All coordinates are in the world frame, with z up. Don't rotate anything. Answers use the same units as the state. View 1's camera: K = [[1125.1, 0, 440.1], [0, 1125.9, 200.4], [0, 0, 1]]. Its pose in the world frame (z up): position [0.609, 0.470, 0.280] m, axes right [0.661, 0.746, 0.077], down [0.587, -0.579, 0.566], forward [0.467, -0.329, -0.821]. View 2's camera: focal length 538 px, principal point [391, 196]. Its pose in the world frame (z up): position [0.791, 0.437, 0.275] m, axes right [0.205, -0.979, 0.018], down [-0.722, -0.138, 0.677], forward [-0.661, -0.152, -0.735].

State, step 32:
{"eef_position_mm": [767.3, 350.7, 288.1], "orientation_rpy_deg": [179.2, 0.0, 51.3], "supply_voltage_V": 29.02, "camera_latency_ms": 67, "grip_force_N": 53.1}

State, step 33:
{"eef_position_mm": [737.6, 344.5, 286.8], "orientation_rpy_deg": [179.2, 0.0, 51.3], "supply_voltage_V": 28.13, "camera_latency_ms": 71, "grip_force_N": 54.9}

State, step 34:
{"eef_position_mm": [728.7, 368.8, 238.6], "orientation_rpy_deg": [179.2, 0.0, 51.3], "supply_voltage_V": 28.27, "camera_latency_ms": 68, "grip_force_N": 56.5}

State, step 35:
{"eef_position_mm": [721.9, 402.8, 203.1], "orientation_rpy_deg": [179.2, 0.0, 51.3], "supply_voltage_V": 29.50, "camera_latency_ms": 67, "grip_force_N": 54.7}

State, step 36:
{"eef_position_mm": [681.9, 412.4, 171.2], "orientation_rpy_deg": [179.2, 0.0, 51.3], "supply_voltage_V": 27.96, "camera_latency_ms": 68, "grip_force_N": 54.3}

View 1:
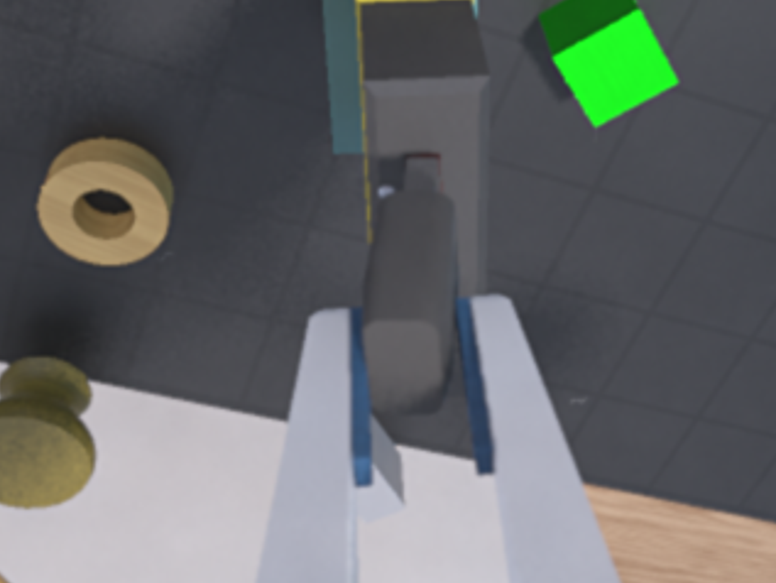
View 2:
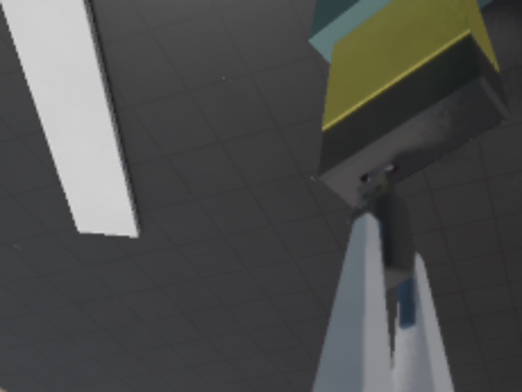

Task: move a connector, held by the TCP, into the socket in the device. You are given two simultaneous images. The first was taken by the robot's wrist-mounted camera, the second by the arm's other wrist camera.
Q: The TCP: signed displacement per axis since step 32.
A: [-85.4, 61.7, -116.9]

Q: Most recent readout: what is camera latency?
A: 68 ms

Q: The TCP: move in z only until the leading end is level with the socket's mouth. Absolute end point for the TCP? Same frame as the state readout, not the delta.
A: [681.9, 412.4, 168.3]
